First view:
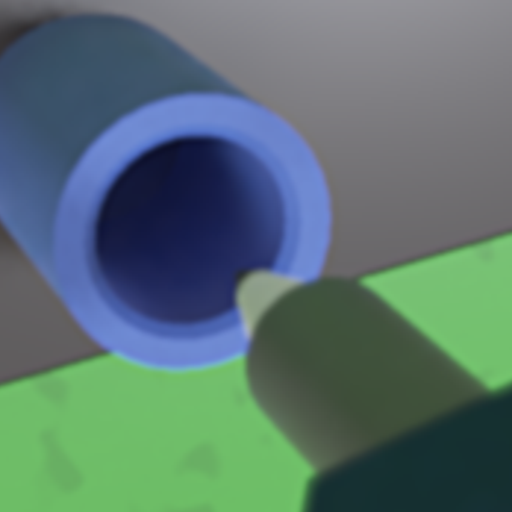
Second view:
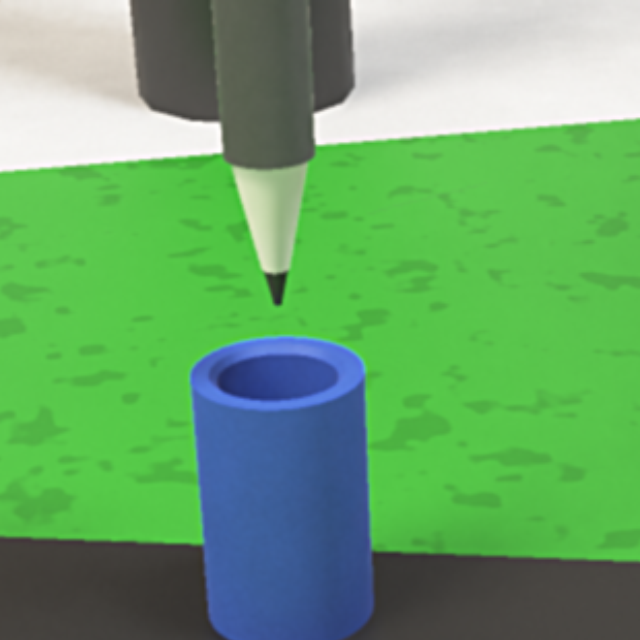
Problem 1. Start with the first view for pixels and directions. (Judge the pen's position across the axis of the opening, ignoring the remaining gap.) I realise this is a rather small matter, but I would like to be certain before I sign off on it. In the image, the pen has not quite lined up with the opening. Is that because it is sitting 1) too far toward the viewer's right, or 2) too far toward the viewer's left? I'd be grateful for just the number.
1

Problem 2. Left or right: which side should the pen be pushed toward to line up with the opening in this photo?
left

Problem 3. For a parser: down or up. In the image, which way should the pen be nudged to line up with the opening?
up

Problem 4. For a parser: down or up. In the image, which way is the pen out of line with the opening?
down
